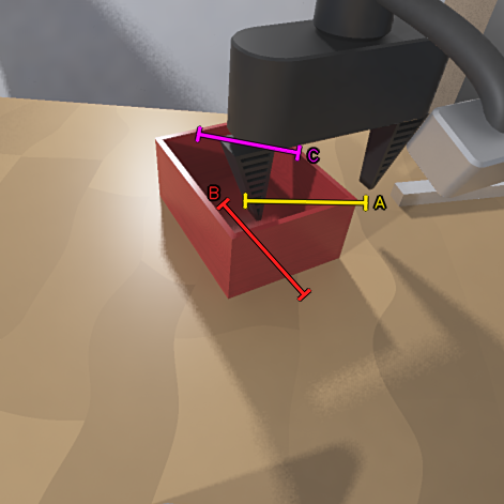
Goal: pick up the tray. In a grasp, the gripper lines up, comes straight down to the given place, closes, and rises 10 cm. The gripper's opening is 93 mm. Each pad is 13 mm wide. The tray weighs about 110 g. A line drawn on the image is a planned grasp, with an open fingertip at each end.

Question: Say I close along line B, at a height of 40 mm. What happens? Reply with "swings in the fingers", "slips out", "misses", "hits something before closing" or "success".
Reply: success
